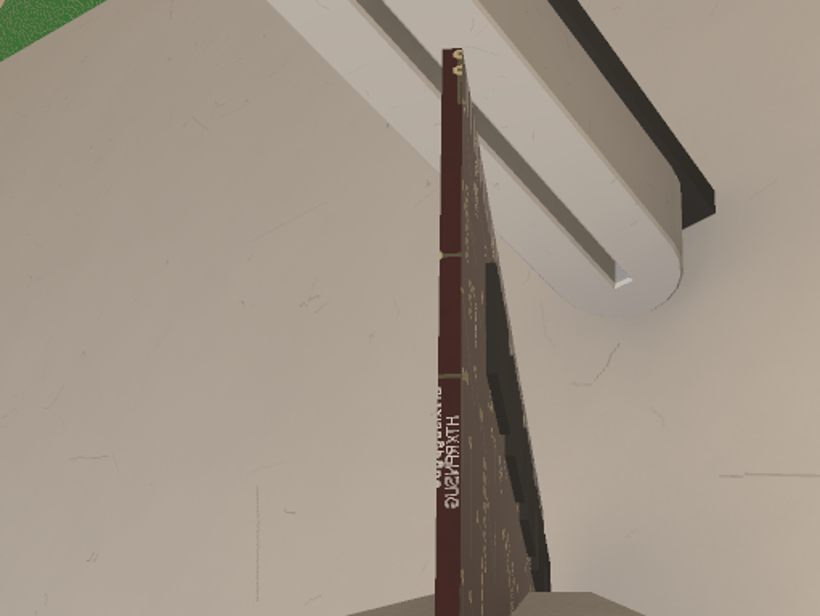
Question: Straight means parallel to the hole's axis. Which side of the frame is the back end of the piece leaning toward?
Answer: Right

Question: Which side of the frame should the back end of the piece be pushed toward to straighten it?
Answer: Left

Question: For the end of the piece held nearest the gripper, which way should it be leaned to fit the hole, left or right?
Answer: left

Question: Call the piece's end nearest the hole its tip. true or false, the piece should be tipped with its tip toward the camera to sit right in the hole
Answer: false

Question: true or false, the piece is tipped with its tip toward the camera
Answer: true

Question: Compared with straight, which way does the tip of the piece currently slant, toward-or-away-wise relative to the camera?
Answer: Toward the camera

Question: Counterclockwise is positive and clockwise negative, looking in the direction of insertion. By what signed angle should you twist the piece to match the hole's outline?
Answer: +33°

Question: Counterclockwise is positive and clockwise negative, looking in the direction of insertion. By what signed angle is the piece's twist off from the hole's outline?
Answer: -33°

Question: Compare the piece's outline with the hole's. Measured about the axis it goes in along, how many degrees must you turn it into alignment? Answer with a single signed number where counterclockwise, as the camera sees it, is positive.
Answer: +33 degrees

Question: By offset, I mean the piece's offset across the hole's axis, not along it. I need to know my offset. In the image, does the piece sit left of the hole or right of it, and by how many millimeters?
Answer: Right of it, 11.2 mm

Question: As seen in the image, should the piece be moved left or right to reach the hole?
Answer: Left

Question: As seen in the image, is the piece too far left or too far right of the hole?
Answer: Too far right

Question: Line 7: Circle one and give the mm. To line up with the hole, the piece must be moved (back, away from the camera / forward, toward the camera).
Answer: Forward, toward the camera, 3.4 mm

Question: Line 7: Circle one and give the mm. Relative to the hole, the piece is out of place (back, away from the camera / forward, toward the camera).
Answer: Back, away from the camera, 3.4 mm

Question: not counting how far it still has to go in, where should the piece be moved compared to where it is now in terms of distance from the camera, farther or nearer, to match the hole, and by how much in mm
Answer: nearer, 3.4 mm
